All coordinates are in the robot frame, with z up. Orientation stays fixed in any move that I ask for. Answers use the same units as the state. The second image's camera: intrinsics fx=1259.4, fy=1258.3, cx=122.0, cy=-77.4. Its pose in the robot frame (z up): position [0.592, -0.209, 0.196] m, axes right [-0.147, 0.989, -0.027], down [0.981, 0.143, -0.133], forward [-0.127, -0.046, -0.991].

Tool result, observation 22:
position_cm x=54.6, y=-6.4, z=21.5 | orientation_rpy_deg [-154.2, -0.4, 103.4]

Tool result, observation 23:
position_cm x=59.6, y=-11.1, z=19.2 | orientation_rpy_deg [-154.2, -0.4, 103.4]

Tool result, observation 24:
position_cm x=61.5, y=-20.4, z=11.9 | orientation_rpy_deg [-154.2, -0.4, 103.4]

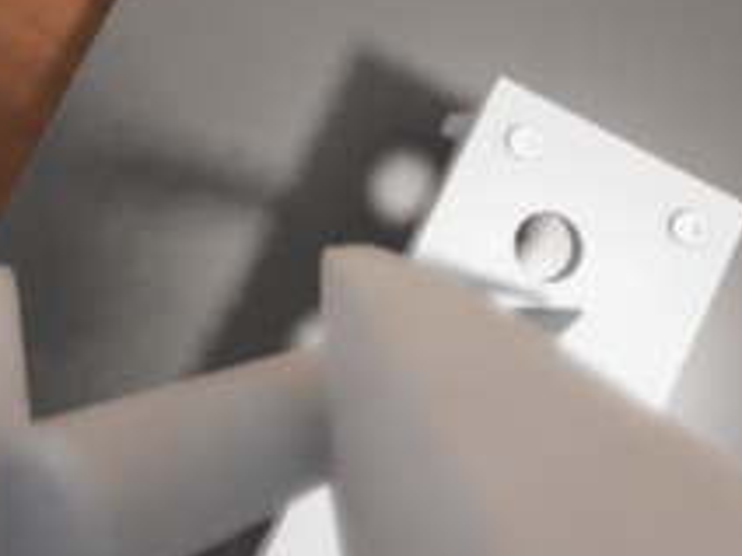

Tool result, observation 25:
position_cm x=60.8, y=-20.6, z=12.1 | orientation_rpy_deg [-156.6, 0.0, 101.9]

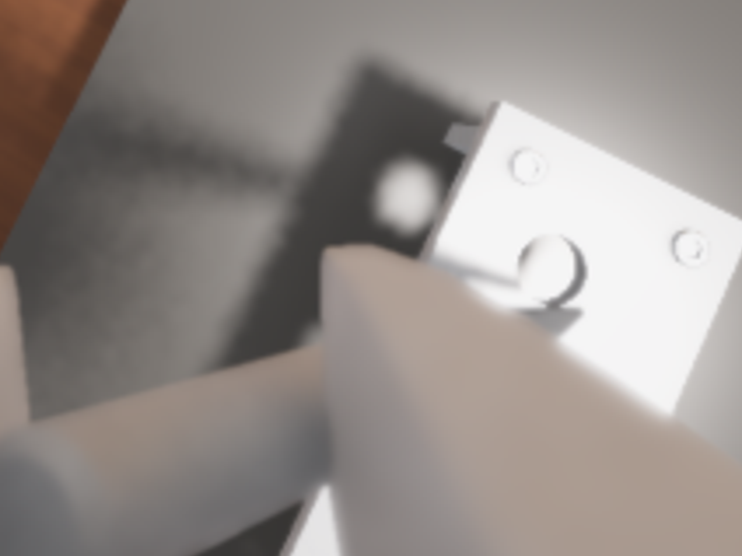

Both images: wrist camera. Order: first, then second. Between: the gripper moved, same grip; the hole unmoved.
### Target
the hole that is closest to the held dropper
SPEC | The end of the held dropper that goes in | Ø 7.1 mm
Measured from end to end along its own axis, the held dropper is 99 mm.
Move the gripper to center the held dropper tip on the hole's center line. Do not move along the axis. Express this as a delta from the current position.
x=-0.3, y=-0.1, z=0.0

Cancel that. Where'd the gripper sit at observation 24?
x=61.5, y=-20.4, z=11.9

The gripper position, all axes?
x=60.8, y=-20.6, z=12.1
